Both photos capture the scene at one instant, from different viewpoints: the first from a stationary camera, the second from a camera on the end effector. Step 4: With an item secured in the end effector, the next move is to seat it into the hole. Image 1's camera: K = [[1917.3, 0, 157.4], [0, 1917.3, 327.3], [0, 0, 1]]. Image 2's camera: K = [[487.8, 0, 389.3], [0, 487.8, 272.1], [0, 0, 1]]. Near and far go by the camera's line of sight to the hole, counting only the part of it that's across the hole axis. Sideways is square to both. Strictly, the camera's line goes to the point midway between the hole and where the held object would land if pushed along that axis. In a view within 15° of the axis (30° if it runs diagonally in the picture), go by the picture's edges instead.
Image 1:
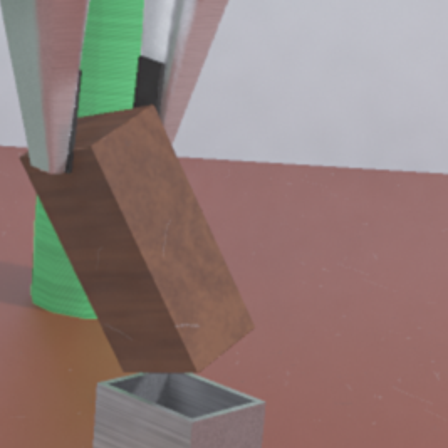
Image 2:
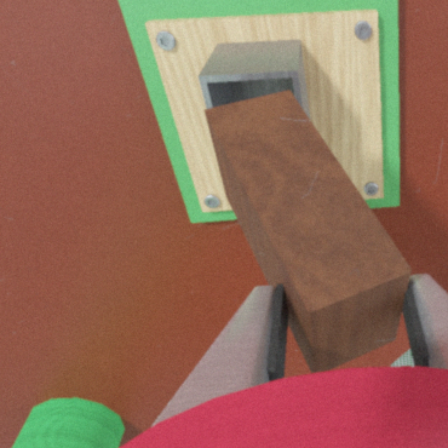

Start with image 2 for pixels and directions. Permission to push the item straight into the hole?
No. Swing the item's rear end 27° left and 9° toward the camera, pivoting on its tip. Move the item 0.7 mm right and 1.6 mm away from the camera. Then push it straight in.
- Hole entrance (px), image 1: (181, 392)
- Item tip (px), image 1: (188, 350)
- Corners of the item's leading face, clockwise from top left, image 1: (123, 373), (180, 329), (255, 327), (198, 374)
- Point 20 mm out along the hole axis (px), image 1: (186, 324)
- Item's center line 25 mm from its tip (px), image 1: (152, 272)
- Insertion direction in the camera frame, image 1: [-0.07, 0.95, 0.29]
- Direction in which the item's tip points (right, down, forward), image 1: [0.41, 0.86, 0.31]
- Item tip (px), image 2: (255, 145)
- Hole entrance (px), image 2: (260, 134)
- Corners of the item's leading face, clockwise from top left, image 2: (203, 108), (289, 89), (296, 174), (225, 195)
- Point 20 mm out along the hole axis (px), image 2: (254, 161)
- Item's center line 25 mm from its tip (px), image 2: (287, 202)
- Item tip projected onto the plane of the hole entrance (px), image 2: (259, 129)
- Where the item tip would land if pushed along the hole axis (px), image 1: (185, 394)
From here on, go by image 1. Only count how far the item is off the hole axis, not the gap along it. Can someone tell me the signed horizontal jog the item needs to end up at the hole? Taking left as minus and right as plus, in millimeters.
-1.3 mm
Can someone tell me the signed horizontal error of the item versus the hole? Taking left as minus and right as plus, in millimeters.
+1.3 mm
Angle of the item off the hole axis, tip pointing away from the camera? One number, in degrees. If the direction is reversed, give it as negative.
4
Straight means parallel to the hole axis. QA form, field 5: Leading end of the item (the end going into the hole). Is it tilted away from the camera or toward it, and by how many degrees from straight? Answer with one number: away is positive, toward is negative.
4°
